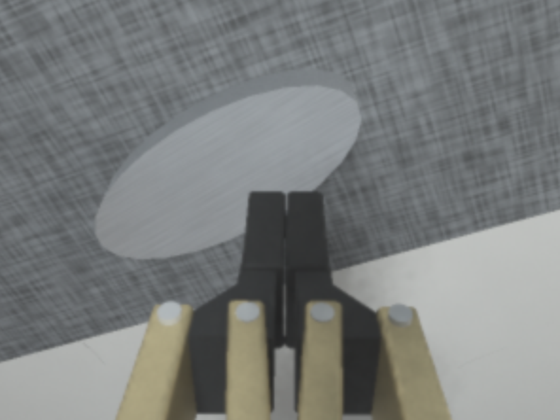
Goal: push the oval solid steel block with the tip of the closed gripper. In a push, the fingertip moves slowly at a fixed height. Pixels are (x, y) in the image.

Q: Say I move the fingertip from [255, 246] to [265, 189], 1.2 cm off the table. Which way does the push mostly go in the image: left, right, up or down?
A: up

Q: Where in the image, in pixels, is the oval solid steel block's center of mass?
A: [221, 169]

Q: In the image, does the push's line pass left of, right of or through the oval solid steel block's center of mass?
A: Right of it

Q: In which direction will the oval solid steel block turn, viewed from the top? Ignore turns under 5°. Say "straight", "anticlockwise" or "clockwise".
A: anticlockwise
